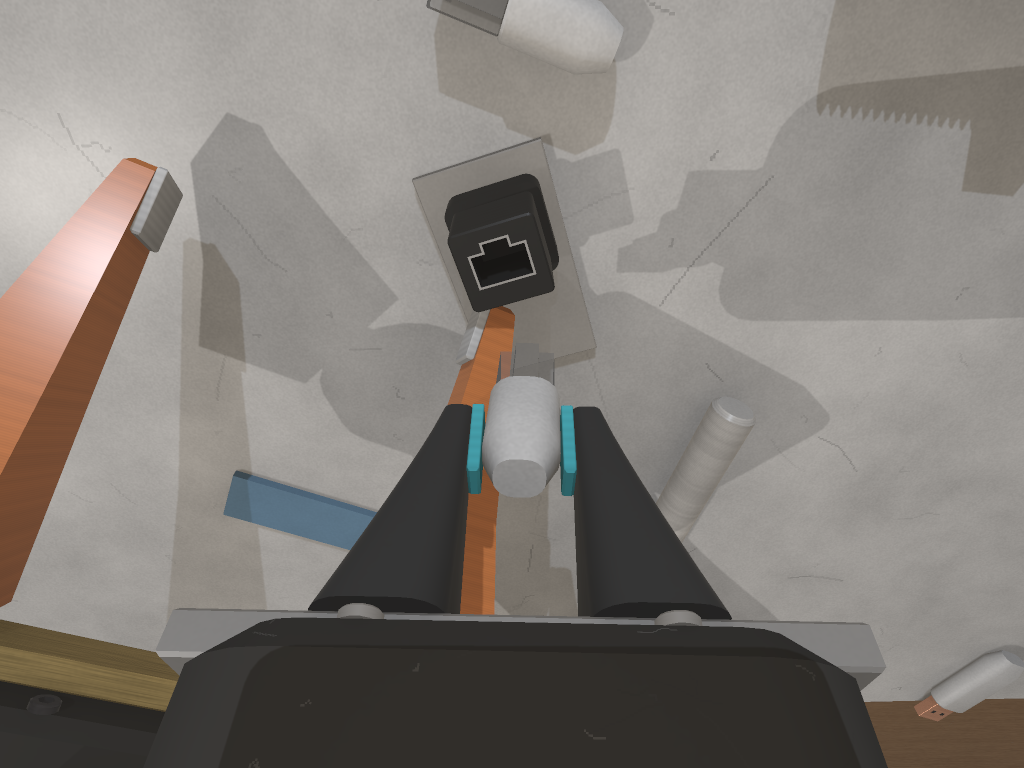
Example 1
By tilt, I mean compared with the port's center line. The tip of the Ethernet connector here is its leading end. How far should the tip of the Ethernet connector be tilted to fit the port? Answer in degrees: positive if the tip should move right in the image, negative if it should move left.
-3°
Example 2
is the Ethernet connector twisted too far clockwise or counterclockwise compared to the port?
clockwise
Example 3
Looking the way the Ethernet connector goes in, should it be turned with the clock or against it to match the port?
Against it
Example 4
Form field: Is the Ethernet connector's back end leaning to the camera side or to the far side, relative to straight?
The back end leans 2° to the camera side.
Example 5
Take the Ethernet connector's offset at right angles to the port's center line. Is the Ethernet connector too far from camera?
Yes
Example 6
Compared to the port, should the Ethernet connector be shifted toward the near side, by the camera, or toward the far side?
Toward the near side, 18.8 mm.
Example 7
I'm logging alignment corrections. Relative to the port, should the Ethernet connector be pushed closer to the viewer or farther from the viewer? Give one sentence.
It should be pushed closer to the viewer.
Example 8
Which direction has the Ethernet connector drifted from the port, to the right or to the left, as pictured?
It has drifted to the right.
